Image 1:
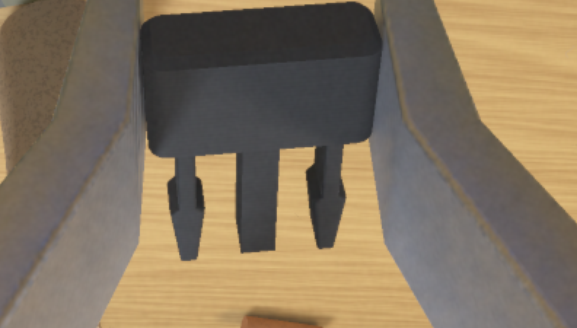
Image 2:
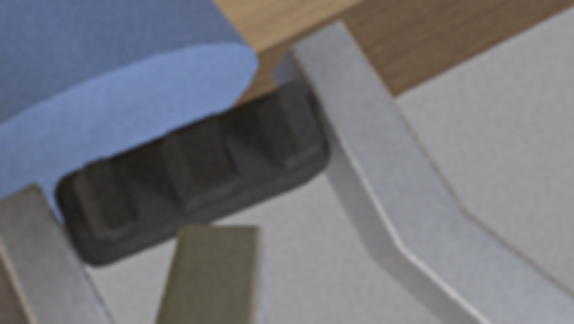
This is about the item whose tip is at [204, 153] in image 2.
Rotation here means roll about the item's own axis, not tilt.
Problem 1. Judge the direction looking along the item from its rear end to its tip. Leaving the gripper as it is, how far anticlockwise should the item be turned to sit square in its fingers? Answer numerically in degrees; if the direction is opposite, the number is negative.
-6
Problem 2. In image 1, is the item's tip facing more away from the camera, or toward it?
Away
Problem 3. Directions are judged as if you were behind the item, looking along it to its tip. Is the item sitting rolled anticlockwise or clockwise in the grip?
Anticlockwise
